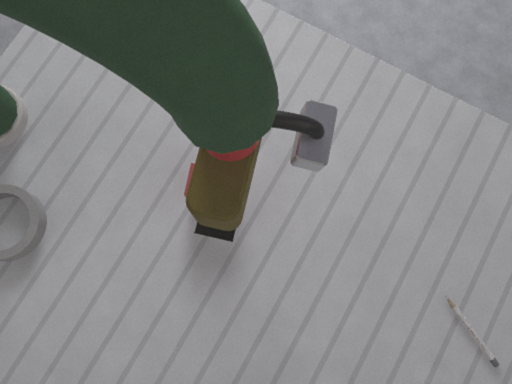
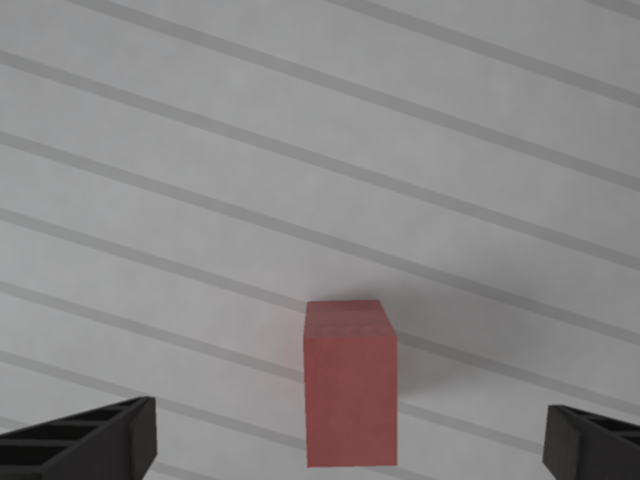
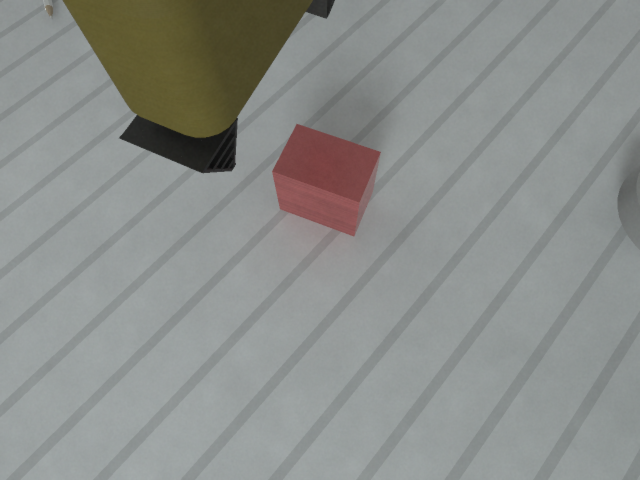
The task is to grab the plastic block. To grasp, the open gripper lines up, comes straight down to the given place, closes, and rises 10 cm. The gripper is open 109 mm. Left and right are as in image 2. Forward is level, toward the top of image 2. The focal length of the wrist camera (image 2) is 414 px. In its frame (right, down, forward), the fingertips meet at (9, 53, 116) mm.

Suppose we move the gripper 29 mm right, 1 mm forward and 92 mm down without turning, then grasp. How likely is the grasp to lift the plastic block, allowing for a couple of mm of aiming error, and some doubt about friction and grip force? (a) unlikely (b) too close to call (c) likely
c
